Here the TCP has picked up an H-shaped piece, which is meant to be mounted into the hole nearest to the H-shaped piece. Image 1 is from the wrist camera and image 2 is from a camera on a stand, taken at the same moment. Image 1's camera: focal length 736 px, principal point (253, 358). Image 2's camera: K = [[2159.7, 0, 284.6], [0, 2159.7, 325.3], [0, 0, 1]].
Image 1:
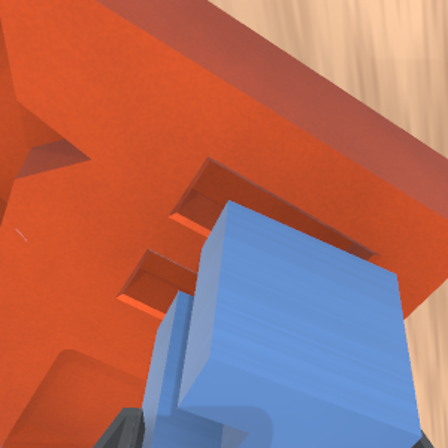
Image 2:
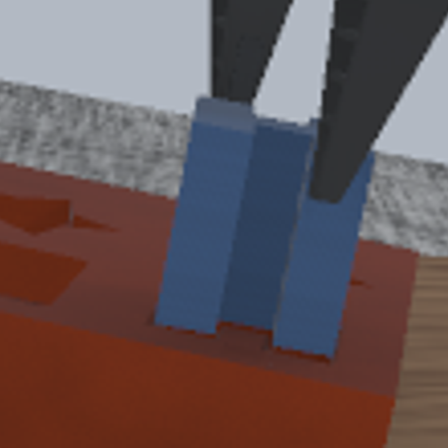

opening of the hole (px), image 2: (249, 322)
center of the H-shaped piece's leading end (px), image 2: (244, 317)
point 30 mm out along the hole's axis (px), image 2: (278, 180)
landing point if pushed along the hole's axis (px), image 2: (242, 329)

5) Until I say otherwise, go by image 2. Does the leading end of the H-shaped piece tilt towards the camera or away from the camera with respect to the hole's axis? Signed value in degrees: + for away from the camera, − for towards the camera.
-0.1
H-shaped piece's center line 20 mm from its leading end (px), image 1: (269, 375)
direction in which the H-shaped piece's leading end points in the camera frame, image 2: [-0.19, 0.95, 0.24]
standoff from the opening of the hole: 2.5 mm

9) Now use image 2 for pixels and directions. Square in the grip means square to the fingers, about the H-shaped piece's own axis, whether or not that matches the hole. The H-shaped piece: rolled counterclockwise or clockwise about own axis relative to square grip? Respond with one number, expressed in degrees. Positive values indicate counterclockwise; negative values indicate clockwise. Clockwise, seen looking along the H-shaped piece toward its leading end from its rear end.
-26.0
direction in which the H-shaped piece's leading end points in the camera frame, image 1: [0.04, -0.70, 0.71]
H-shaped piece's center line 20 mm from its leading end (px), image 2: (263, 222)

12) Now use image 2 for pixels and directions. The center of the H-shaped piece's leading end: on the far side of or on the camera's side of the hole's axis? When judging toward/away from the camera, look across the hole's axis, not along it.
camera's side

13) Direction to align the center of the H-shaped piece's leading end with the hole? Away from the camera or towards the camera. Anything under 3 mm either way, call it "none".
away
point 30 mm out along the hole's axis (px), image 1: (235, 388)

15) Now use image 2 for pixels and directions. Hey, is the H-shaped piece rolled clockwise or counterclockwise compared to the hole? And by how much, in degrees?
6.0° counterclockwise

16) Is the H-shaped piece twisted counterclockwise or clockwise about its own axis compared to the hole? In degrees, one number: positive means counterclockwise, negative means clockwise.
6.0
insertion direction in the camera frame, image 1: [0.04, -0.70, 0.72]
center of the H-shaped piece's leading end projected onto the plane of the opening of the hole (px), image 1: (271, 295)
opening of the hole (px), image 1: (244, 277)
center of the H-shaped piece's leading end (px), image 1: (271, 303)
